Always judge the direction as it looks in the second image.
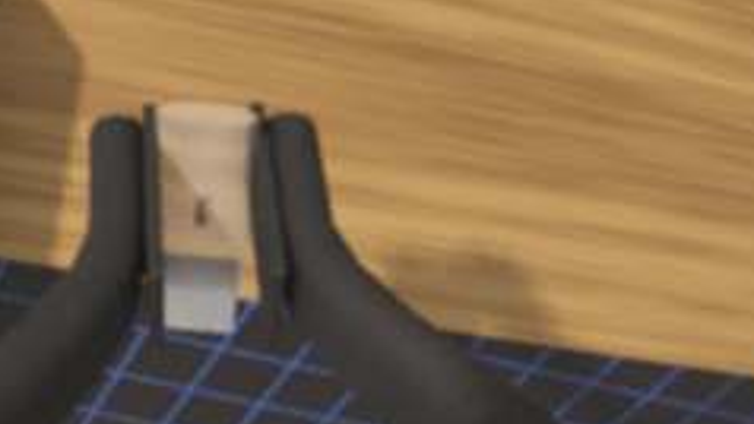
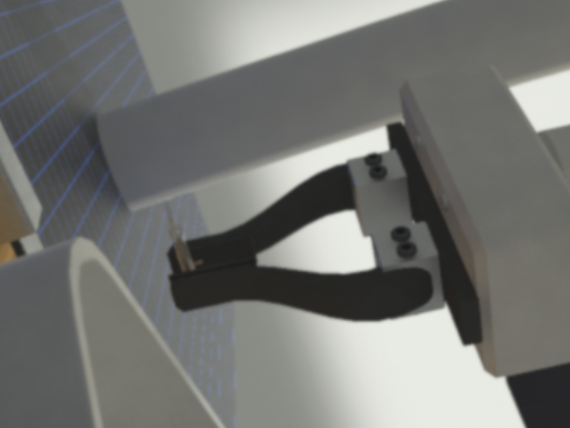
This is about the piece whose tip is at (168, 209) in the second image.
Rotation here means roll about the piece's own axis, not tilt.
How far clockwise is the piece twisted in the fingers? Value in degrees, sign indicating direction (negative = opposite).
-8

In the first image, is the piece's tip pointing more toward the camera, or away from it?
away
